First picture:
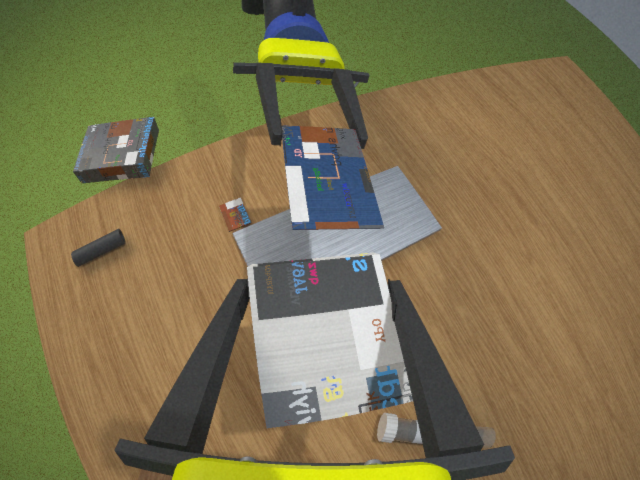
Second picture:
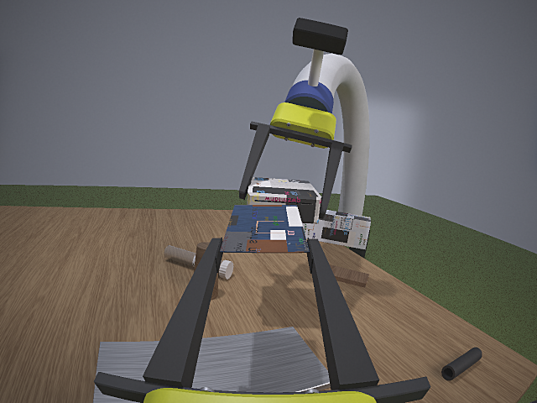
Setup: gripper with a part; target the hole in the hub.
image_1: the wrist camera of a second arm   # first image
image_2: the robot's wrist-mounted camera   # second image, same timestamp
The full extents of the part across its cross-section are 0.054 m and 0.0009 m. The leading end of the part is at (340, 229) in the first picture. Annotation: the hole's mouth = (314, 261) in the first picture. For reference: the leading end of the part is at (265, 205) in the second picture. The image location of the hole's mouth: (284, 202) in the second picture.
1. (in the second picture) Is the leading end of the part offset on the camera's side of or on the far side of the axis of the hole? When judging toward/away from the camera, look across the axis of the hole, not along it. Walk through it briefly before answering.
The second picture: leading end at (265, 205), hole at (284, 202)
The first picture: leading end at (340, 229), hole at (314, 261)
Let g be the gap along the axis, d the offset away from the second picture's camera, and s the offset to the right in the second picture
s ≈ -16.6 mm
In the second picture it looks -2.5 mm out along the axis: 0.28 g + 0.96 d + 0.1 s = -2.5
In the first picture it looks 15.5 mm out along the axis: 0.92 g - 0.35 d + 0.17 s = 15.5
Solving: g = 17.6 mm, d = -6.0 mm
Answer: camera's side
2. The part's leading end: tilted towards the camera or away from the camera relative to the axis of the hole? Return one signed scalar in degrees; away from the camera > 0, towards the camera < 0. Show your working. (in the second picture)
If it were straight, the part would be seen about 16° from end-on
It's seen about 19° from end-on
Its back end leans 19 - 16 = 3° away from the camera, so its leading end points towards the camera
Answer: -3
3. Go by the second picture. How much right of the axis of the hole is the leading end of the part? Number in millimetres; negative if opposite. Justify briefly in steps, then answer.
Leading end at (265, 205), hole at (284, 202)
Gap along the axis ≈ 17.7 mm
Pushed straight in, it lands at (265, 199)
Its miss has a component of 17.9 px left
Scale that way ≈ 1.08 px/mm
Offset = 17.9 / 1.08 = 16.6 mm
Answer: -16.6
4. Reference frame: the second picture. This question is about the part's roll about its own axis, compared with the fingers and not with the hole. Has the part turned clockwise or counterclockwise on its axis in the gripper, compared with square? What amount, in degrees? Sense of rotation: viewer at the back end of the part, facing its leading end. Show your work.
Across its leading end, its midline runs from (236, 205) to (295, 205)
Square in the fingers, that would run from (236, 205) to (295, 205)
So it's rolled about 0°
Answer: 0 degrees
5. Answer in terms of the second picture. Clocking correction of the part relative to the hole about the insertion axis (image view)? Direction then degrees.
CW 4 deg
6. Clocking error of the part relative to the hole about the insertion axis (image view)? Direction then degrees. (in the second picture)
CCW 4 deg
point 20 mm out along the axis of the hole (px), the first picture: (308, 229)
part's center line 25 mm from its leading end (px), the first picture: (333, 194)
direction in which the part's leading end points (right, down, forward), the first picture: [0.15, 0.86, -0.50]
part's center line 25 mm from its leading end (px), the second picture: (265, 215)
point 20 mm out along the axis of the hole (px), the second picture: (286, 208)
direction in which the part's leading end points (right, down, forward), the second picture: [-0.01, -0.32, 0.95]
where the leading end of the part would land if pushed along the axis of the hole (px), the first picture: (346, 257)
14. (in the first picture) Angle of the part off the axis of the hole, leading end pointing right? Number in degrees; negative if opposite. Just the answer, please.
-1
